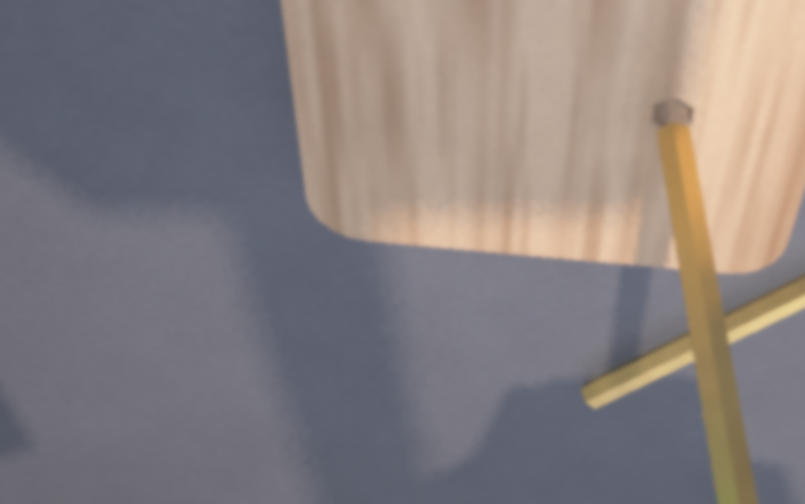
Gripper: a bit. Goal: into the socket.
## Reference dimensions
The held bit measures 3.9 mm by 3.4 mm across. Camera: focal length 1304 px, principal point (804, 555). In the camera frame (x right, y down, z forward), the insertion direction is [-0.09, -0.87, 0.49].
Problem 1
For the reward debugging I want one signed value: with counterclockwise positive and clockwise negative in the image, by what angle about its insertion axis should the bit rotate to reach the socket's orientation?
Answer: -13°
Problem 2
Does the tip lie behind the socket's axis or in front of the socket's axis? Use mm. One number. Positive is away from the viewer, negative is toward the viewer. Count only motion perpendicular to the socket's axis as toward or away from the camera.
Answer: +1.2
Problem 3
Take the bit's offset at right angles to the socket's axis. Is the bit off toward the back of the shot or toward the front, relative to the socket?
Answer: Toward the back
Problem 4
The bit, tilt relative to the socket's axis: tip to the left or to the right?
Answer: Left
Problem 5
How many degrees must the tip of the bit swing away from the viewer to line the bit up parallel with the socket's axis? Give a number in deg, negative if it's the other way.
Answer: +1
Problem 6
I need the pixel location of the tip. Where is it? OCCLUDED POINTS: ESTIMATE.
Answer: (673, 134)
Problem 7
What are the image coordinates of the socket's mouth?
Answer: (673, 116)
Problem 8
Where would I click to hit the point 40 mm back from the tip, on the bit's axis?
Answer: (730, 460)
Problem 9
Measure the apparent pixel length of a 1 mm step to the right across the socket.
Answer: 9.8
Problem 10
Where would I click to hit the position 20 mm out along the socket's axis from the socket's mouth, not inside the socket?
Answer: (681, 266)
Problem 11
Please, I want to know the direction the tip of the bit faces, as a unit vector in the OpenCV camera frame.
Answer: [-0.17, -0.87, 0.47]
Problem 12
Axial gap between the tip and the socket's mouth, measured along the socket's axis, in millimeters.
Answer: 1.2 mm
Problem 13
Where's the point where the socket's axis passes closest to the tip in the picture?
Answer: (673, 125)
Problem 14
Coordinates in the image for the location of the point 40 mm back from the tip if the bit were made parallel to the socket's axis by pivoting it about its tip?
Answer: (692, 460)
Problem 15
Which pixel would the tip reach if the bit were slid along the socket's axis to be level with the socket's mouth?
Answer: (673, 126)
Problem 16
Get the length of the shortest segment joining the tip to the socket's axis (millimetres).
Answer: 1.2 mm
